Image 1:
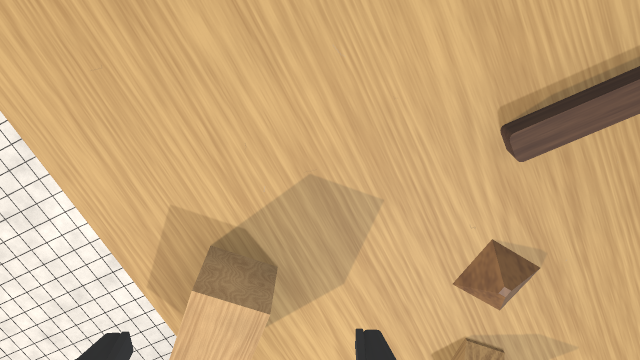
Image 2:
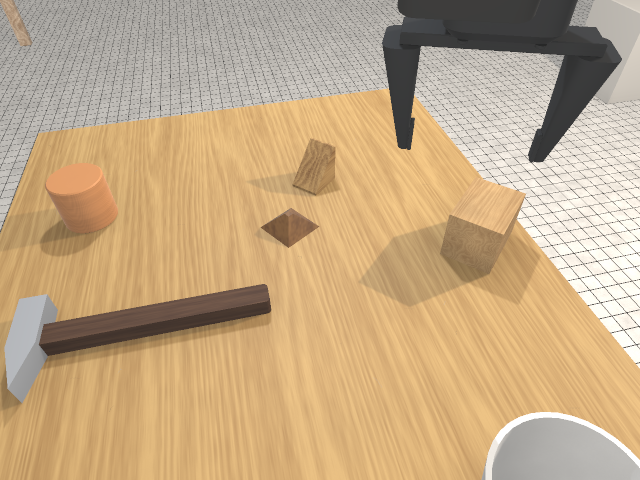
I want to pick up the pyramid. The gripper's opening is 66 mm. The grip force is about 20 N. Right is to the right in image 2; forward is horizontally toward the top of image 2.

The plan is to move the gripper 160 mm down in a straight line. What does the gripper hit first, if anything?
Nothing
